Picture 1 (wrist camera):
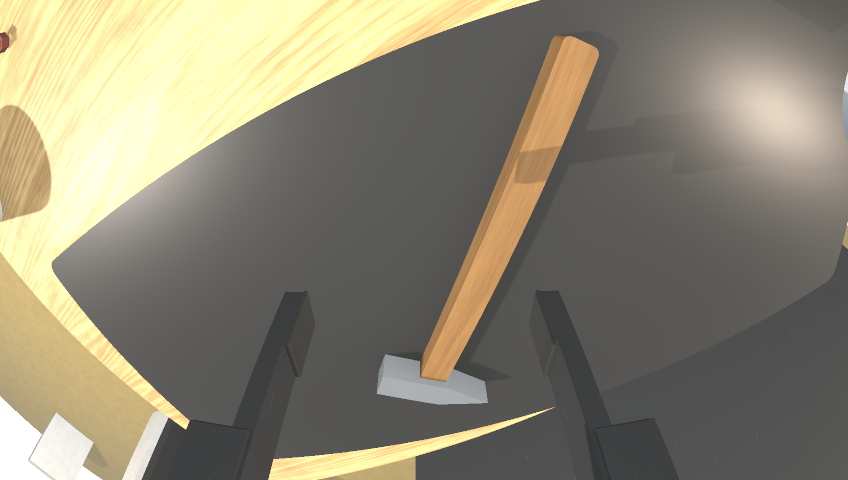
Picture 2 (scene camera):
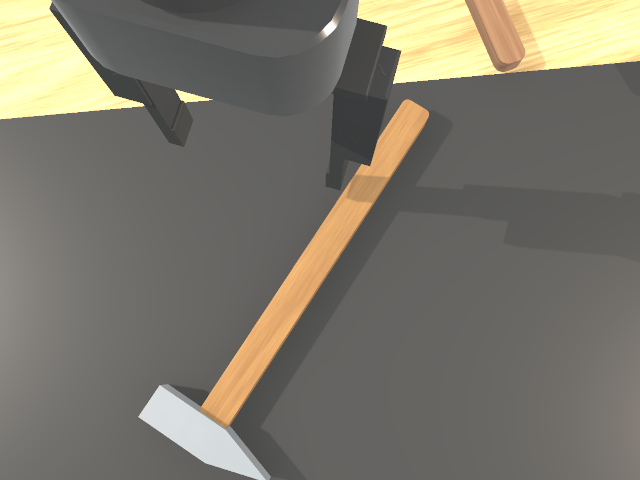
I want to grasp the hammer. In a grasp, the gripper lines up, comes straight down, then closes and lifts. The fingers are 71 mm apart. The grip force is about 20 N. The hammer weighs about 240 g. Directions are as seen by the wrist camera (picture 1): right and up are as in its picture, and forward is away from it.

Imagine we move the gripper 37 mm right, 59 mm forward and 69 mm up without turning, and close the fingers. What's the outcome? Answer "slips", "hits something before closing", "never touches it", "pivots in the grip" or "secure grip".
pivots in the grip

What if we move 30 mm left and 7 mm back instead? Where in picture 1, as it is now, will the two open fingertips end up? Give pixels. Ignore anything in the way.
(221, 307) and (440, 313)

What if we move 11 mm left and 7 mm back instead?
(274, 310) and (503, 311)

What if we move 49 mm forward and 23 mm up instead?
(342, 238) and (502, 237)

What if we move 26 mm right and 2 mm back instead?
(392, 310) and (606, 304)

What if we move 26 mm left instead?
(240, 304) and (451, 308)

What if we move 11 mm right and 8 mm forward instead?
(350, 305) and (556, 302)

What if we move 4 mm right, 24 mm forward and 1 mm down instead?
(339, 300) and (524, 299)

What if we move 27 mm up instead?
(310, 224) and (532, 223)
